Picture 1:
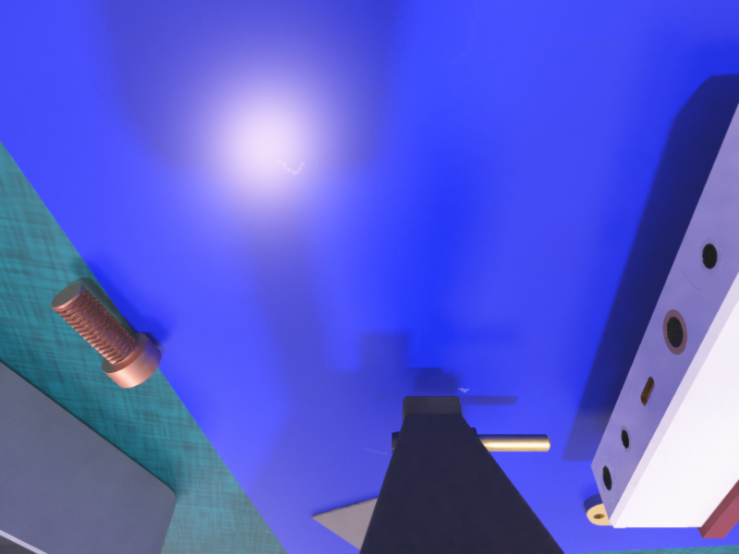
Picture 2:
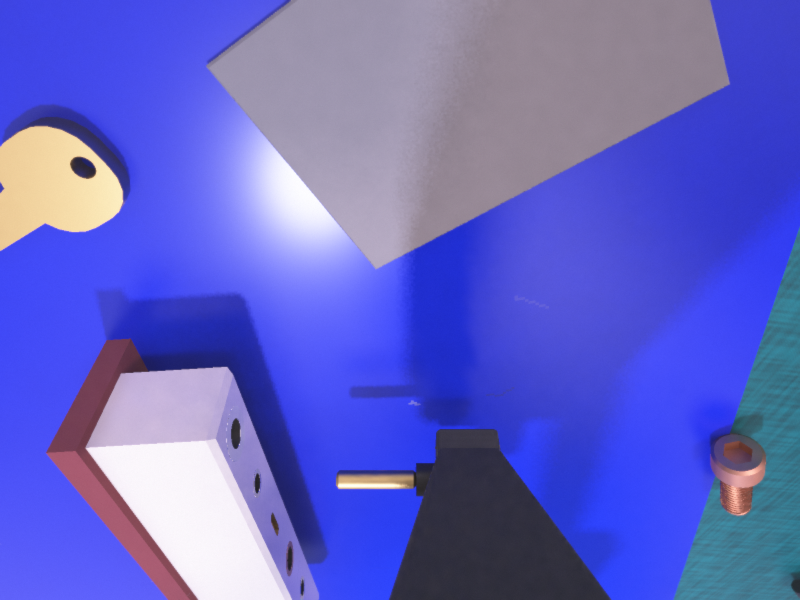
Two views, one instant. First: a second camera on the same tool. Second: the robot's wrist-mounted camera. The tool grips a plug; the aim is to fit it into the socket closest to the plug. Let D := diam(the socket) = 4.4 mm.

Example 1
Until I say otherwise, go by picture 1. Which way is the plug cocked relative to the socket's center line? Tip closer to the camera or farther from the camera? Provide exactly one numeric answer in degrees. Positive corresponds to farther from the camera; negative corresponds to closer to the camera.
4
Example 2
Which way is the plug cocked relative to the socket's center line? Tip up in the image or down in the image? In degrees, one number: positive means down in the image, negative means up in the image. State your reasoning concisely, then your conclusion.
Tip at [548, 442]
30 mm back along its center line: [426, 442]
If it were straight, that would be at [425, 444]
The difference has a component of 2.1 px up in the image
At about 4.26 px/mm, that's 2.1 / 4.26 = 0.5 mm
Its tail end leans asin(0.5 / 30) = 1° that way, so its tip points down in the image
So: 1
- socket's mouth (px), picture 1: [625, 438]
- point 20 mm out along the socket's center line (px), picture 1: [541, 440]
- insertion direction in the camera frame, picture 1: [1.00, -0.04, -0.06]
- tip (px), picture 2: [336, 479]
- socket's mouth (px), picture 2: [257, 483]
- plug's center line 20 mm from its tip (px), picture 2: [424, 479]
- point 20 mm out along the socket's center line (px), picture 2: [344, 478]
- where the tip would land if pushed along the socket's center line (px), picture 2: [256, 484]
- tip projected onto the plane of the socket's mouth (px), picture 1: [625, 441]
